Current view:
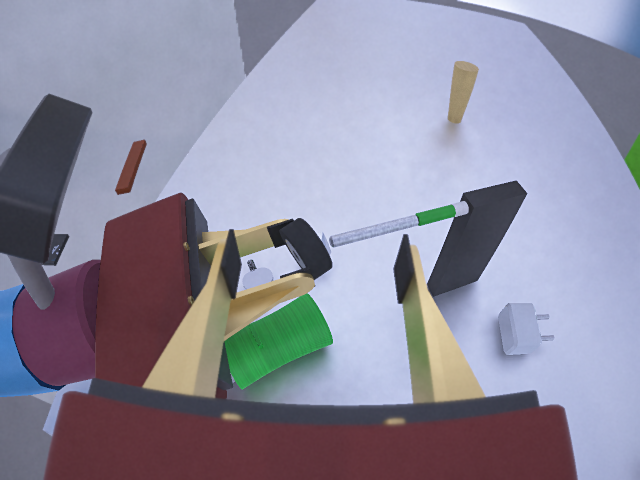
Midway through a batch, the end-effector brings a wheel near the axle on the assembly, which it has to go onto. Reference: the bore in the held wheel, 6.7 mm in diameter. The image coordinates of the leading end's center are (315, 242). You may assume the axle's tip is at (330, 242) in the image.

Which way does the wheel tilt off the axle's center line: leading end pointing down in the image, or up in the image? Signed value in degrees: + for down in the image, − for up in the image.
-19
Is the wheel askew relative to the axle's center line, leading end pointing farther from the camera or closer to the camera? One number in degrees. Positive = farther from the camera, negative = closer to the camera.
3
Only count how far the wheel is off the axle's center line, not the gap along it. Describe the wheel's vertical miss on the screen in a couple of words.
Too far up
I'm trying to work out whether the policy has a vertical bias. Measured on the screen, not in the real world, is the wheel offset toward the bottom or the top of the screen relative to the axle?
Top
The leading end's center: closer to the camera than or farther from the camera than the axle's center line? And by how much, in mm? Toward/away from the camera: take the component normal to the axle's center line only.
Hard to tell from this view: somewhere between 10 mm closer and 3 mm farther. I'd look again from closer, or from another side.
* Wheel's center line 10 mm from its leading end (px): (300, 253)
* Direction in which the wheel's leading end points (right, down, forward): [0.82, -0.54, 0.20]
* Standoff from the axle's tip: 8 mm
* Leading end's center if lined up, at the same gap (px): (316, 245)
